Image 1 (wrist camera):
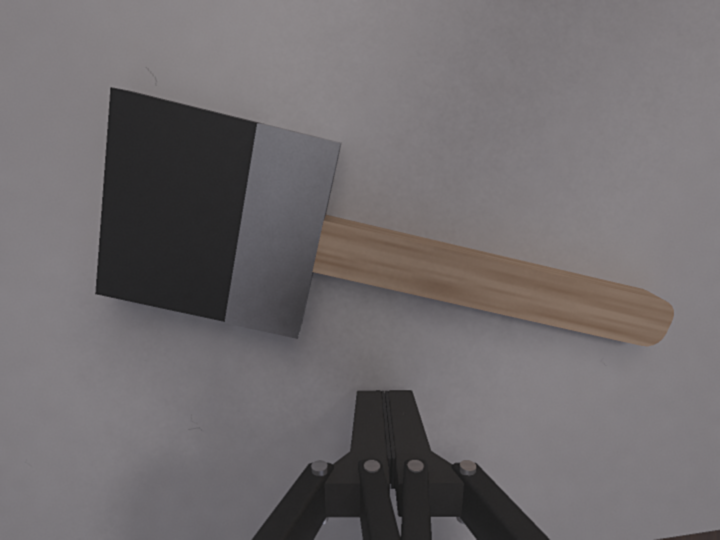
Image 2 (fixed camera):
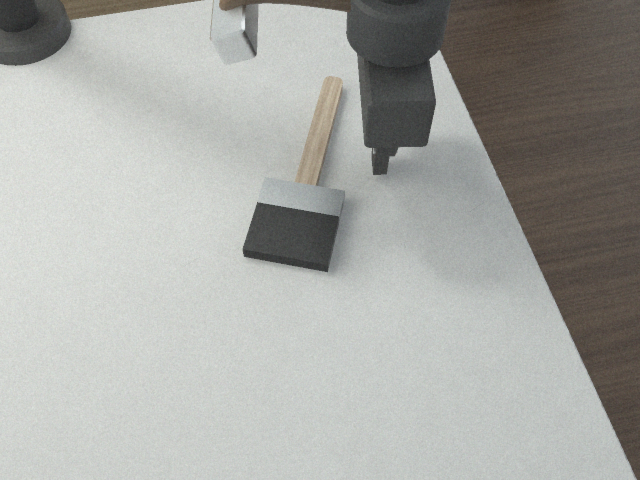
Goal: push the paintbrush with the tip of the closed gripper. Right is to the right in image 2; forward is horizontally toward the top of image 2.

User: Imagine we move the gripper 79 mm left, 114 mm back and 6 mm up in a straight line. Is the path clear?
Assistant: No.
